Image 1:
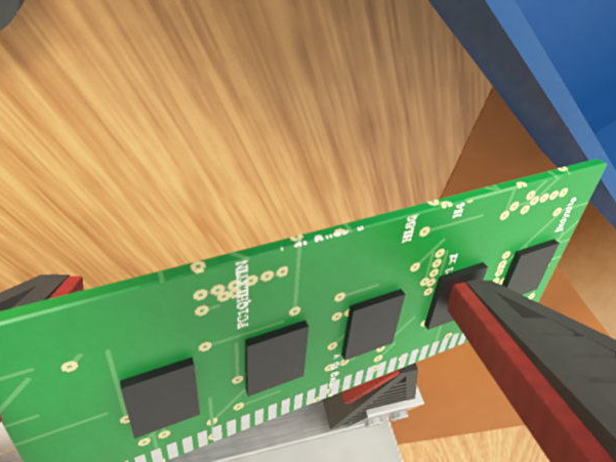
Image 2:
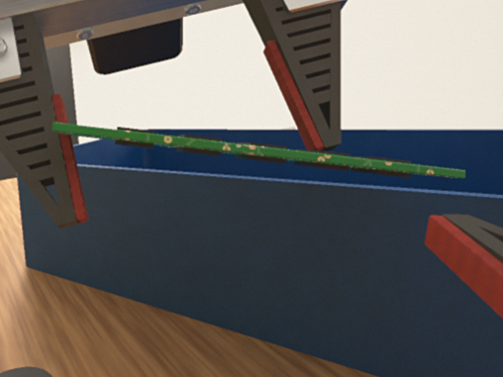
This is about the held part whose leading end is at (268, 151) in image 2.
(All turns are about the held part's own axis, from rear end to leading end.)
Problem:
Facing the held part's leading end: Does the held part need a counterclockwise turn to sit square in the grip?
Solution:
yes

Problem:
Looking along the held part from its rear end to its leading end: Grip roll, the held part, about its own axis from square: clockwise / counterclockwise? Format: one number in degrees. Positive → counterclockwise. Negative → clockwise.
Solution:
22
